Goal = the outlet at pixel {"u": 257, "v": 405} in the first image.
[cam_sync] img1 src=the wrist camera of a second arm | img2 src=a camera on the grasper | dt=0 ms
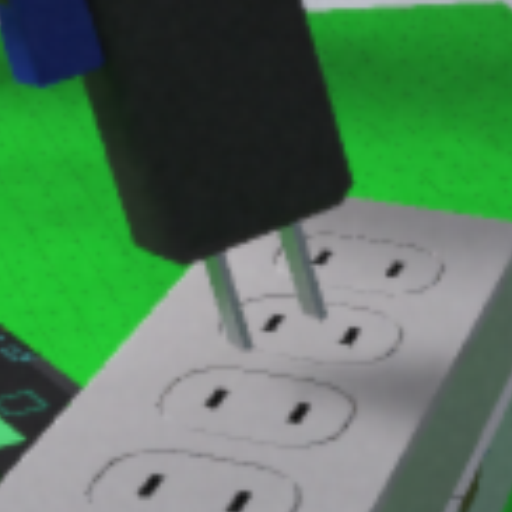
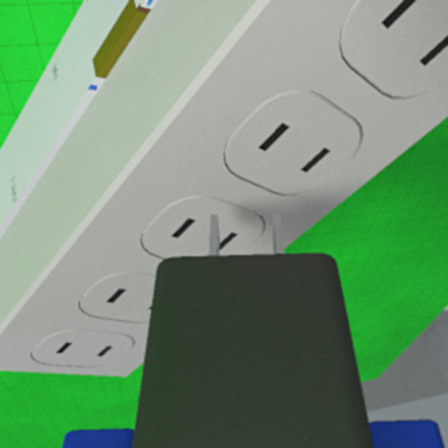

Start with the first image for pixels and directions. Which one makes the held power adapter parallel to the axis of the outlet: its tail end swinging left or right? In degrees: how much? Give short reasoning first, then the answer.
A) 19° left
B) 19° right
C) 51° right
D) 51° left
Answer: Leading end at x=278, y=331
50 mm back along its center line: x=184, y=15
If it were straight, that would be at x=296, y=11
The difference has a component of 112.9 px left
At about 6.98 px/mm, that's 112.9 / 6.98 = 16.2 mm
Its tail end leans asin(16.2 / 50) = 19° that way, so its leading end points right
Answer: B
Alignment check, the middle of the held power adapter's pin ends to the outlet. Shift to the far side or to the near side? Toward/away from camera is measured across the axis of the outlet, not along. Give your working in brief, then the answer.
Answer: The first image: leading end at x=278, y=331, outlet at x=257, y=405
The second image: leading end at x=245, y=224, outlet at x=205, y=235
Let g be the gap along the axis, d the offset away from the first image's camera, and s the offset to the right in the first image
s ≈ 2.6 mm
In the first image it looks 11.3 mm out along the axis: 0.9 g + 0.45 d = 11.3
In the second image it looks 0.2 mm out along the axis: 0.82 g - 0.49 d + 0.31 s = 0.2
Solving: g = 6.5 mm, d = 12.1 mm
Answer: Near side
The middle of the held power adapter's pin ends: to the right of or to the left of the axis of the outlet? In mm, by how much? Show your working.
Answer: Leading end at x=278, y=331, outlet at x=257, y=405
Gap along the axis ≈ 6.6 mm
Pushed straight in, it lands at x=276, y=370
Its miss has a component of 17.2 px right
Scale that way ≈ 6.68 px/mm
Offset = 17.2 / 6.68 = 2.6 mm
Answer: Right, 2.6 mm
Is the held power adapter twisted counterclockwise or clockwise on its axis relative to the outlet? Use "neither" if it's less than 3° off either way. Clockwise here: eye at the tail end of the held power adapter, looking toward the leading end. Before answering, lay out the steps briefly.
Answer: Across its leading end, its midline runs from x=237, y=349 to x=319, y=314
Matched to the outlet, that would run from x=236, y=339 to x=322, y=324
So it's rolled about 42° counterclockwise
Answer: Counterclockwise
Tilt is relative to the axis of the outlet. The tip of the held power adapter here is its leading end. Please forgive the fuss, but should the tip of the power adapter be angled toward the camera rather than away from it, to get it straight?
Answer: No
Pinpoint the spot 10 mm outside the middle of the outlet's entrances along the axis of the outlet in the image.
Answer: x=260, y=344
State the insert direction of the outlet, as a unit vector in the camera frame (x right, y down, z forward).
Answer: [-0.04, 0.91, 0.42]
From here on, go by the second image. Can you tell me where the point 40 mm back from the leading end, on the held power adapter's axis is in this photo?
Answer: x=250, y=388
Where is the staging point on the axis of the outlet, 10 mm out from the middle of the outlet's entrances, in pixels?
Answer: x=215, y=271
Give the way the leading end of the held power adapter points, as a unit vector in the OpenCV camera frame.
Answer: [-0.02, -0.75, 0.66]
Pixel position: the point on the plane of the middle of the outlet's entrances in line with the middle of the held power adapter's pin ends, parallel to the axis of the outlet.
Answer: x=237, y=200
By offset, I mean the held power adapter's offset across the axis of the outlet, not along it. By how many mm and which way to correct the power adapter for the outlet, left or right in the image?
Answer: 9.1 mm left
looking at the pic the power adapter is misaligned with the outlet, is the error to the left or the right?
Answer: to the right
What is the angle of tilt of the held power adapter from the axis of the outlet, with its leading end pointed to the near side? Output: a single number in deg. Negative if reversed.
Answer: -16
